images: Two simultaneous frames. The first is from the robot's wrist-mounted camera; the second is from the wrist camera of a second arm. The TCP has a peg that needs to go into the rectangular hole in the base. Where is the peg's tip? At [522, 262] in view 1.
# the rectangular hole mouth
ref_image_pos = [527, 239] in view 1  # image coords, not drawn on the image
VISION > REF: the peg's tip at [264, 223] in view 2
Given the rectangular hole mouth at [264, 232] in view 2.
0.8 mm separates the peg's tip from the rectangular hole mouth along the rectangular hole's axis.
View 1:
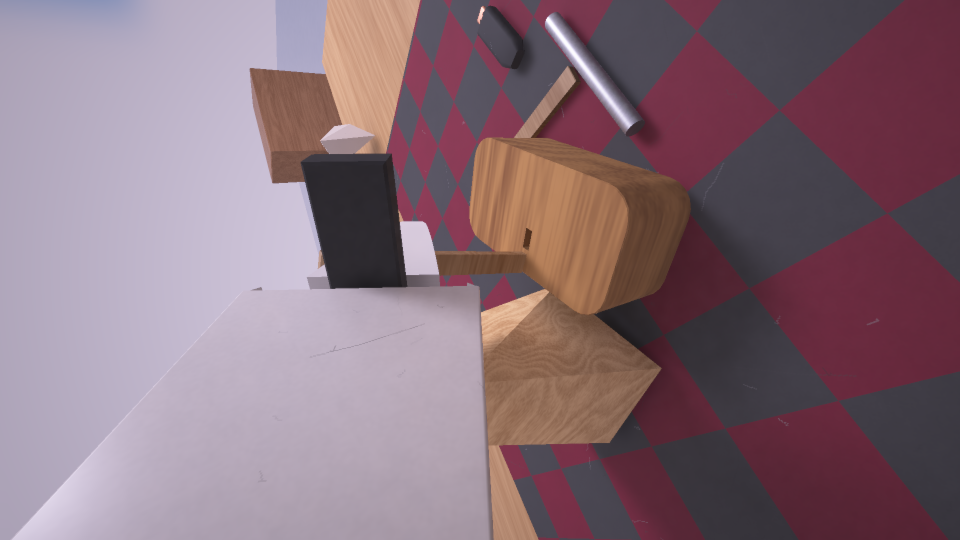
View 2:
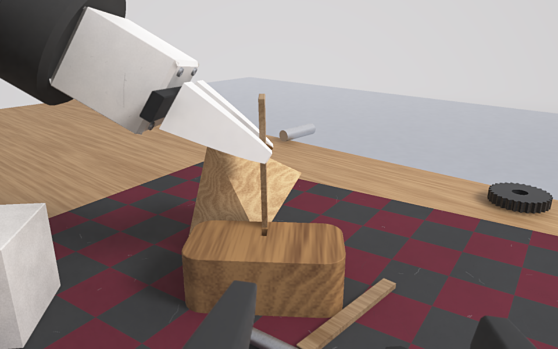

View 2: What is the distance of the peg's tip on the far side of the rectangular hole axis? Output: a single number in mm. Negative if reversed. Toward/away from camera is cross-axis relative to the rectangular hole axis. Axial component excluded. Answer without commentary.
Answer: +10
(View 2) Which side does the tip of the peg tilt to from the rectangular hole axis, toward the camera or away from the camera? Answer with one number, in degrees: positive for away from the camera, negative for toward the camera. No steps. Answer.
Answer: +10
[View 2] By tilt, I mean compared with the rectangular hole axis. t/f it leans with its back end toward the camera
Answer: true
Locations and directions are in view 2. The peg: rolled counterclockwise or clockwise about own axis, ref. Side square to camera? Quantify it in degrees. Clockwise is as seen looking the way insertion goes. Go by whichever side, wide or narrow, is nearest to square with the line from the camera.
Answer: Hard to tell from this view: somewhere between 22° clockwise and 13° counterclockwise. A closer look or another angle would help.
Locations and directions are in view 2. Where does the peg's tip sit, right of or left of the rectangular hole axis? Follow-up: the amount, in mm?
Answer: right, 1 mm
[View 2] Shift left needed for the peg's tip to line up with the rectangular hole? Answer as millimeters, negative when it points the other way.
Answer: +1
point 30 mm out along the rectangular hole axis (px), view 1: [463, 250]
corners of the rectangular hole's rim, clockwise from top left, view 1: [526, 227], [532, 231], [528, 251], [522, 247]
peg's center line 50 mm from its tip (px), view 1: [412, 263]
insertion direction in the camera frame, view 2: [0.00, 0.94, 0.33]
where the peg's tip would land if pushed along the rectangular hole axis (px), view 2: [264, 224]
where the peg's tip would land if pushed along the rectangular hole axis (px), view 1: [523, 261]
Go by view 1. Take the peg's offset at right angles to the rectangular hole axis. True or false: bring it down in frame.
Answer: False
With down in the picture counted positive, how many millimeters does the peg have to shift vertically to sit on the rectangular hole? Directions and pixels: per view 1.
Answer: -9 mm
